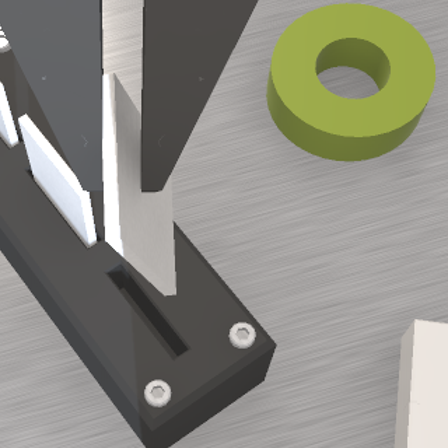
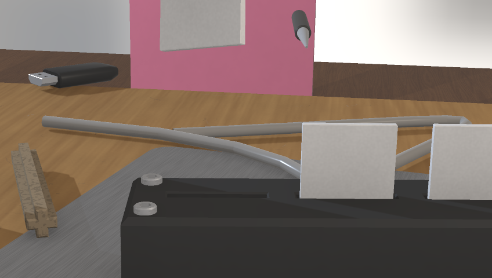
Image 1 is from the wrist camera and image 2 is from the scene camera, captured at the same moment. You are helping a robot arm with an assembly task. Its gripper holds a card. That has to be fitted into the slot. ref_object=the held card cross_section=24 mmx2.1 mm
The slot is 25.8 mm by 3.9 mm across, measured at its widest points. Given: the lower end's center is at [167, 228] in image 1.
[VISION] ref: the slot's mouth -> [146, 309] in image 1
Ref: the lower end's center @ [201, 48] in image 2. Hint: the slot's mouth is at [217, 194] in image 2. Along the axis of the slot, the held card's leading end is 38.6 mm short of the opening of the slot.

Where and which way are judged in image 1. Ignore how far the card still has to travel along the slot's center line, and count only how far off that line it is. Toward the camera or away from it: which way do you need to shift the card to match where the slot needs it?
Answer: Away
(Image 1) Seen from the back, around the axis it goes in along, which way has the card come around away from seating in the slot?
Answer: Clockwise
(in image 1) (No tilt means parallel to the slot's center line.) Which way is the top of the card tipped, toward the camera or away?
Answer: toward
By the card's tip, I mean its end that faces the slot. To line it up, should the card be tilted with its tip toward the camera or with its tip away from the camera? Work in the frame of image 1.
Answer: Tilt it 10° with its tip toward the camera.
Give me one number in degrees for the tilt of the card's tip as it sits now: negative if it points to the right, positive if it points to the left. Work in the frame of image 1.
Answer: -15°
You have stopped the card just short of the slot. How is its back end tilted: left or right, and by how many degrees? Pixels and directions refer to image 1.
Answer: Left, 15°
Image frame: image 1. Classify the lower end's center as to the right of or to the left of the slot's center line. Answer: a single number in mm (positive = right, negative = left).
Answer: 4.5
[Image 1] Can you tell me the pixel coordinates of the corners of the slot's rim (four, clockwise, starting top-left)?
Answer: [106, 271], [120, 262], [188, 348], [174, 358]
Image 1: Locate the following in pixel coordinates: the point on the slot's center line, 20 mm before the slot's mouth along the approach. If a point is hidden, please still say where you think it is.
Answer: [144, 267]
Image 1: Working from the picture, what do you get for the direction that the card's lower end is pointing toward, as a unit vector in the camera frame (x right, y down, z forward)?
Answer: [0.30, 0.13, 0.95]
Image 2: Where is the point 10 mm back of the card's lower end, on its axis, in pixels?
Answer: [201, 7]
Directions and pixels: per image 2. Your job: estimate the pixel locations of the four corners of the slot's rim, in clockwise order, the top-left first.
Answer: [167, 191], [266, 192], [267, 197], [166, 196]
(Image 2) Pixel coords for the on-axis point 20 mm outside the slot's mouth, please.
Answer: [217, 119]
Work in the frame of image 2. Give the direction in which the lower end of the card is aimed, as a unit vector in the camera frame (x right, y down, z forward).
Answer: [-0.01, 1.00, -0.04]
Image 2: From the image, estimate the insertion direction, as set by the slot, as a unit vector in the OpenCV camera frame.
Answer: [-0.02, 0.96, 0.27]
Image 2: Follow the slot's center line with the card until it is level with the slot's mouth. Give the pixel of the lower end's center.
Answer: [200, 197]
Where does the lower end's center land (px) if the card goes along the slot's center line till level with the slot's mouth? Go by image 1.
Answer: [167, 317]
